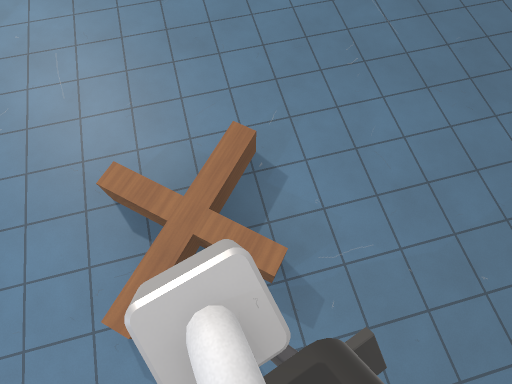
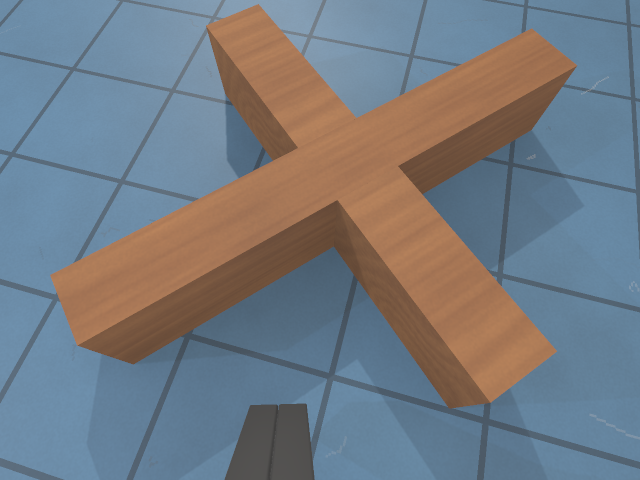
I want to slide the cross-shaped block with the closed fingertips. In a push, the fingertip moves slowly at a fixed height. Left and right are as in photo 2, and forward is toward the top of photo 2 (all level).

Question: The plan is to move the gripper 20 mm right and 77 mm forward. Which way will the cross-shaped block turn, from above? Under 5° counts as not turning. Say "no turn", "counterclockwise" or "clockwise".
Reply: no turn

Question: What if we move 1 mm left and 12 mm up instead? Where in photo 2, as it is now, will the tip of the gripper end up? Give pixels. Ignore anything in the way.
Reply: (267, 422)
